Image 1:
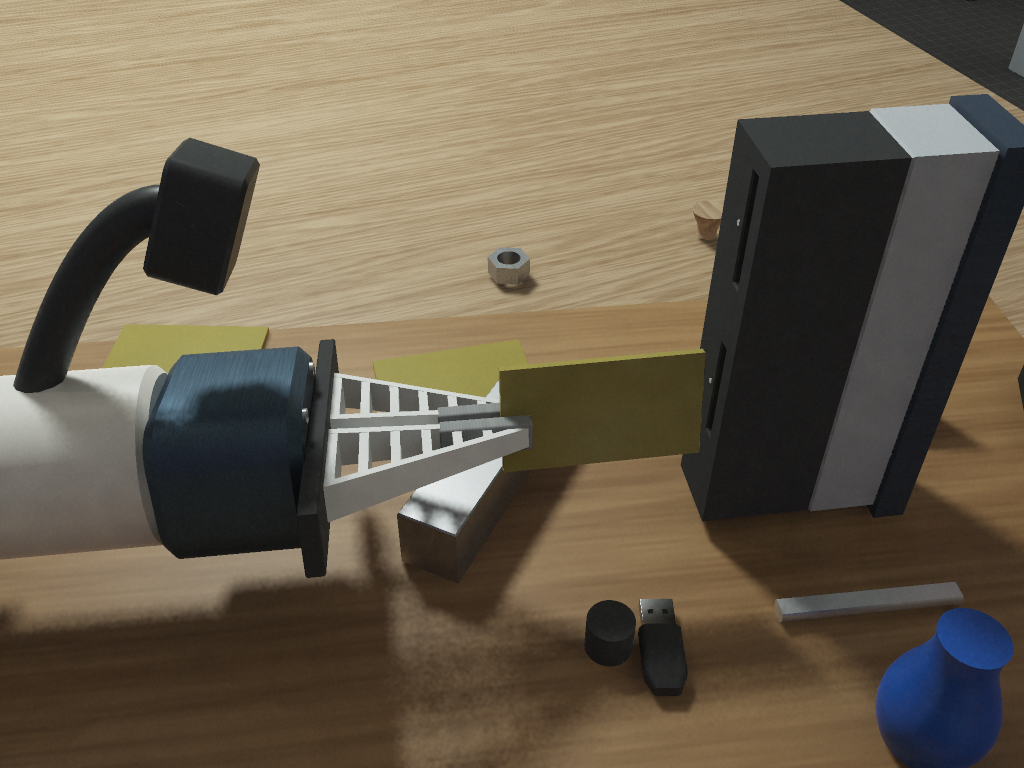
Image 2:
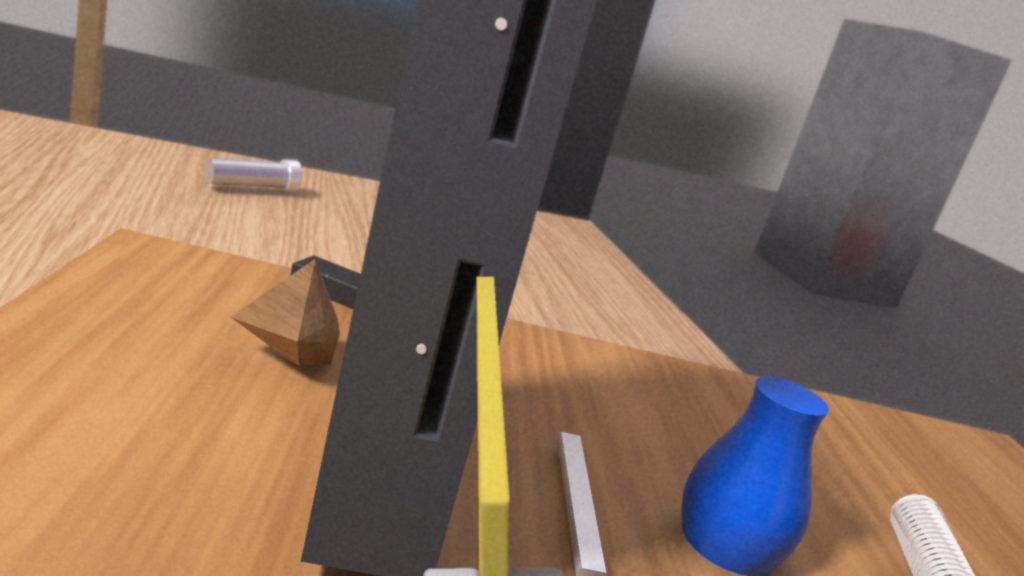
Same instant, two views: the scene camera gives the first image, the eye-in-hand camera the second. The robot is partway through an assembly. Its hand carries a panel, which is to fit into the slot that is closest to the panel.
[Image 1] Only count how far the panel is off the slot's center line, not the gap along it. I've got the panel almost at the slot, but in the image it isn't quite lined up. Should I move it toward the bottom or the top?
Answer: top
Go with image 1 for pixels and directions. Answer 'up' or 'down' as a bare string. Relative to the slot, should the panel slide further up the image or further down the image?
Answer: up
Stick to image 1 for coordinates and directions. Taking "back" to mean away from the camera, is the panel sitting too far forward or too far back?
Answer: too far forward
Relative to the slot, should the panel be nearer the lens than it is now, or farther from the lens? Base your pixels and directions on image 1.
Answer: Farther
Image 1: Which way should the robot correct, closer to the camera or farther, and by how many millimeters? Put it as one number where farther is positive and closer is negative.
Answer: +7.0 mm
